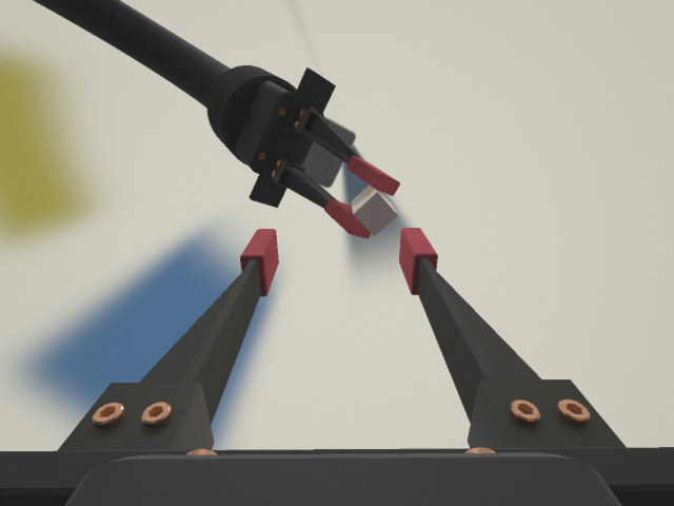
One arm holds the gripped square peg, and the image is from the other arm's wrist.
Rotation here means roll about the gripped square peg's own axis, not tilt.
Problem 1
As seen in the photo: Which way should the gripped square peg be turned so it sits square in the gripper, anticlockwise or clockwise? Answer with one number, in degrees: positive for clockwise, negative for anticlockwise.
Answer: -18.6
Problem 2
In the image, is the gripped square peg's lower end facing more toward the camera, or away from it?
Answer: Toward
